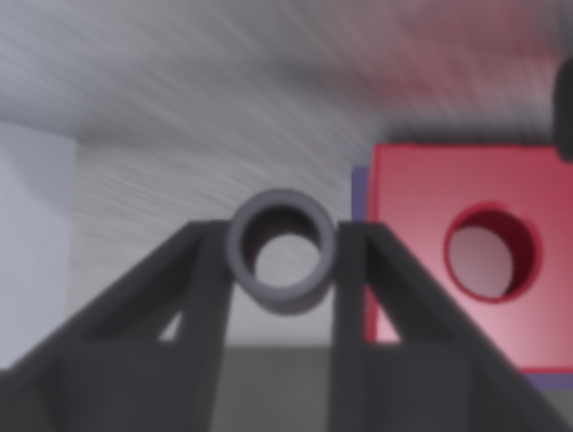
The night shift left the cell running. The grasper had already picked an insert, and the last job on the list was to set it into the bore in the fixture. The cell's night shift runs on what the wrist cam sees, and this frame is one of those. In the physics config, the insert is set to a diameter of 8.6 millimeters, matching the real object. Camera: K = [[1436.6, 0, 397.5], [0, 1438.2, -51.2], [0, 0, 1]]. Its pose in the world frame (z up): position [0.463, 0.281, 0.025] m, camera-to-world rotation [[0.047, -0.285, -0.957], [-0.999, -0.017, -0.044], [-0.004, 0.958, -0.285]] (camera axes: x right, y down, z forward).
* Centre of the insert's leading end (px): [289, 269]
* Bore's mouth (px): [493, 252]
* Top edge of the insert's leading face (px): [290, 222]
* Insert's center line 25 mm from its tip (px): [281, 245]
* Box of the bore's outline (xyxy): [450, 208, 536, 296]
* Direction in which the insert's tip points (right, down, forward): [-0.05, 0.28, 0.96]

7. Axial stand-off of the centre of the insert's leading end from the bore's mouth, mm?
Hard to tell when looking along the axis: about 4 to 20 mm. A side view would help.
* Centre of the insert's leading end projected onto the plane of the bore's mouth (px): [291, 276]

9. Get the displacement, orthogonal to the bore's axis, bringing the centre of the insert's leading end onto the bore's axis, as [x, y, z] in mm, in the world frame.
[0.0, -20.2, -2.5]

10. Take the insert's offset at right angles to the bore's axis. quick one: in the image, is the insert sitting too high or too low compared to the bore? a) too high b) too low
b

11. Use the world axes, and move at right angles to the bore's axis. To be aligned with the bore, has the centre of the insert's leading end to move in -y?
Yes

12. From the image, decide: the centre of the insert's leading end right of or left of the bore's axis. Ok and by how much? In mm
Left, 20.2 mm

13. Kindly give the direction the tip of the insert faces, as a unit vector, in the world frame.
[-1.00, 0.00, 0.00]

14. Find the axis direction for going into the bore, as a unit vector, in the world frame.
[-1.00, 0.00, 0.00]

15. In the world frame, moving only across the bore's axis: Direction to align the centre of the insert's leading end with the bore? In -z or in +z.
-z
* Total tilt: 0.0°
